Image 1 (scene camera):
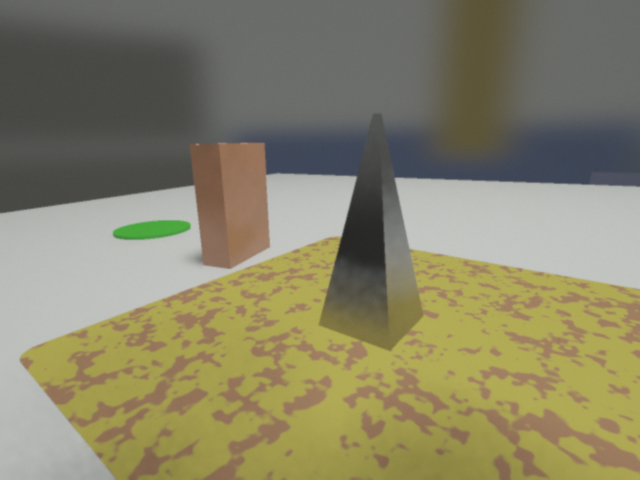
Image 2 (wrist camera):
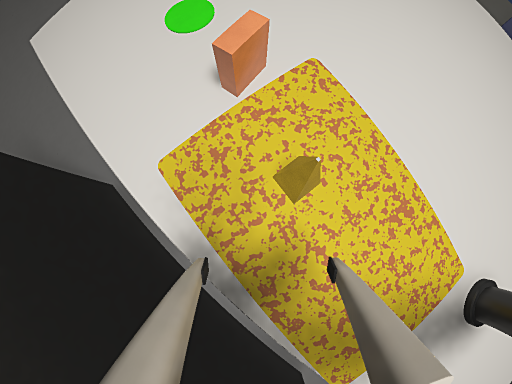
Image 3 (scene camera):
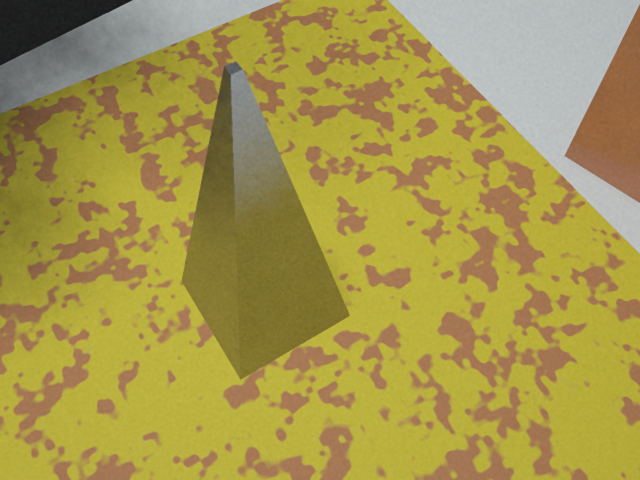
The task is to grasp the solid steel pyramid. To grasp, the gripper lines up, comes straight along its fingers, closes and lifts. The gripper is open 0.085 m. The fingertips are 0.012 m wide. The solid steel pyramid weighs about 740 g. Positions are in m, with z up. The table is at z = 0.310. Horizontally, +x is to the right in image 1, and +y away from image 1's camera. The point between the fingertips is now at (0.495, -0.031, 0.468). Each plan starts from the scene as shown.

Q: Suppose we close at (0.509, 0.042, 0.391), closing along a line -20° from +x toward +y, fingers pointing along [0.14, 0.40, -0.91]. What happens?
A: The fingers miss it, and close on air.

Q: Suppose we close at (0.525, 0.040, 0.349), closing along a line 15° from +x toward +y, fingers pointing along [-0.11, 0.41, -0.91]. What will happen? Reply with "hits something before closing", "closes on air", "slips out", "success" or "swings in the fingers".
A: slips out

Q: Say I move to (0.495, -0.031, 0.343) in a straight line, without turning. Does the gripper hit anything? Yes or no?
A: No
